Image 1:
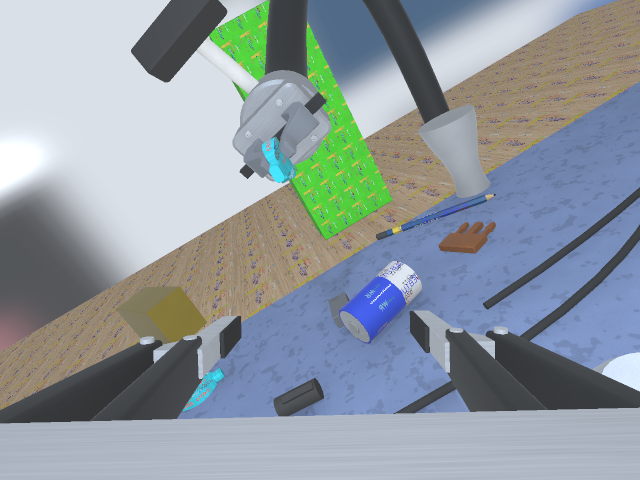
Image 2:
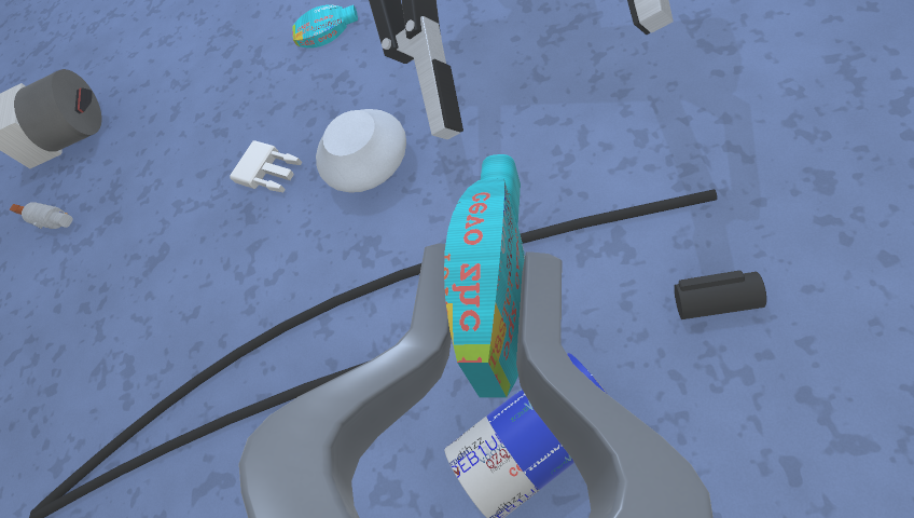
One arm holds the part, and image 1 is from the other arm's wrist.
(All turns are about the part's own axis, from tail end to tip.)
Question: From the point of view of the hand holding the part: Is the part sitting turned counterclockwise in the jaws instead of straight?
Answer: Yes
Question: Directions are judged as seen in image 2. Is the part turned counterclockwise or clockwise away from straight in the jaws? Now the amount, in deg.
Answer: Counterclockwise, 15 degrees
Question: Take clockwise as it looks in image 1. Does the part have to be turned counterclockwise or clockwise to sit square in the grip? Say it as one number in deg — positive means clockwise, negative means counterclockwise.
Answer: -15
